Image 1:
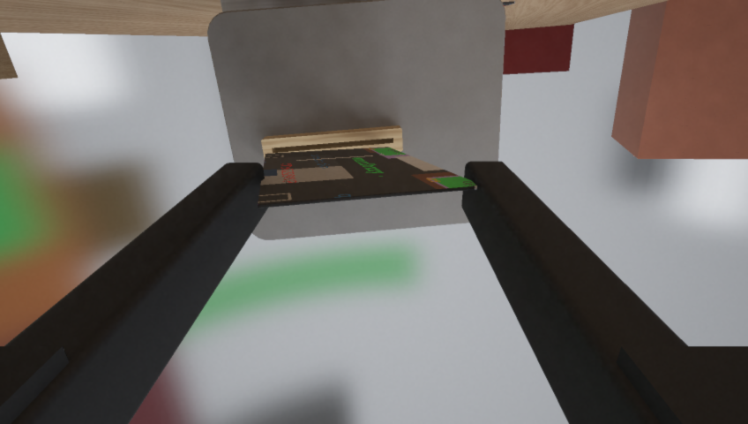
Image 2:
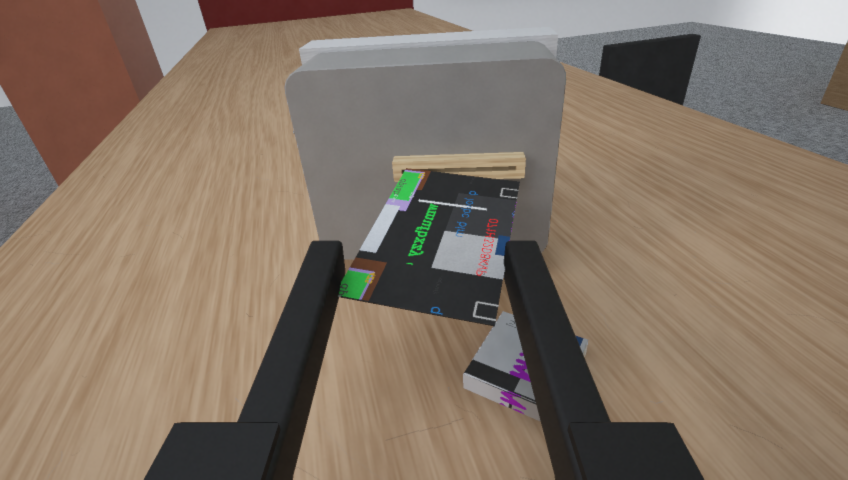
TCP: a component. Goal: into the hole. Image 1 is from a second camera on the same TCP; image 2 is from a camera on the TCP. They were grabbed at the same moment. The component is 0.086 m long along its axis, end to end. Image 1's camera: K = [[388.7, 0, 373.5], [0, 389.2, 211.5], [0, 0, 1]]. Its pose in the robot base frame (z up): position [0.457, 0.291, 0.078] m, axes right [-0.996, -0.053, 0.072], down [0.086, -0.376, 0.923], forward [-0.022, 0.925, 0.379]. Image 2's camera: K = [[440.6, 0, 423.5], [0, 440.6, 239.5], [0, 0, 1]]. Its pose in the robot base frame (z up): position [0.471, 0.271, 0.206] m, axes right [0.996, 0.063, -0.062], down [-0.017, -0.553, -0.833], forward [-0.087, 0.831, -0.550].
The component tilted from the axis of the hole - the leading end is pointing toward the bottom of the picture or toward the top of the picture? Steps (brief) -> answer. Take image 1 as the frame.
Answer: Leading end at [328, 150]
50 mm back along its center line: [349, 170]
If it were straight, that would be at [320, 187]
The difference has a component of 15.4 px toward the top of the picture
At about 3.0 px/mm, that's 15.4 / 3.0 = 5.1 mm
Its tail end leans asin(5.1 / 50) = 6° that way, so its leading end points toward the bottom of the picture
Answer: down
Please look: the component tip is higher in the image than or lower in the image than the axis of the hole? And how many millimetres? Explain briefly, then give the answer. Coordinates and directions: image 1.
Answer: Leading end at [328, 150], hole at [333, 145]
Gap along the axis ≈ 7.4 mm
Pushed straight in, it lands at [329, 147]
Its miss has a component of 1.7 px toward the bottom of the picture
Scale that way ≈ 2.17 px/mm
Offset = 1.7 / 2.17 = 0.8 mm
Answer: lower, 0.8 mm
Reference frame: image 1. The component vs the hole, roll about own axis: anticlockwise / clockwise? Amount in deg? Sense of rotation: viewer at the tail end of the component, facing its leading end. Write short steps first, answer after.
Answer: Across its leading end, its midline runs from [268, 154] to [385, 147]
Matched to the hole, that would run from [269, 158] to [384, 144]
So it's rolled about 4° clockwise
Answer: clockwise, 4 deg
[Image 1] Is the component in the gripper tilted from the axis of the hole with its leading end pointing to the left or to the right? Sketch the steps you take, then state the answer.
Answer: Leading end at [328, 150]
50 mm back along its center line: [349, 170]
If it were straight, that would be at [320, 187]
The difference has a component of 29.8 px to the right
At about 3.14 px/mm, that's 29.8 / 3.14 = 9.5 mm
Its tail end leans asin(9.5 / 50) = 11° that way, so its leading end points to the left
Answer: left
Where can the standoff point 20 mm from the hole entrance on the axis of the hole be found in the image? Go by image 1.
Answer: [330, 156]
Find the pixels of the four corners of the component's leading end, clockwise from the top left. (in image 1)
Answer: [268, 153], [385, 146], [385, 148], [268, 155]
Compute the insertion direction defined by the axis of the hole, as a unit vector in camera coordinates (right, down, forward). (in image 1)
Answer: [-0.05, -0.38, 0.93]
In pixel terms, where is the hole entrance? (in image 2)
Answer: [458, 170]
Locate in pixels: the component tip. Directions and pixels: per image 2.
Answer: [461, 175]
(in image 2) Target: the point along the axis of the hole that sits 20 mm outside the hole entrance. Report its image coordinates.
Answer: [458, 188]
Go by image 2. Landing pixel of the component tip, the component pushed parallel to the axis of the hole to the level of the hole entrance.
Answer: [461, 168]
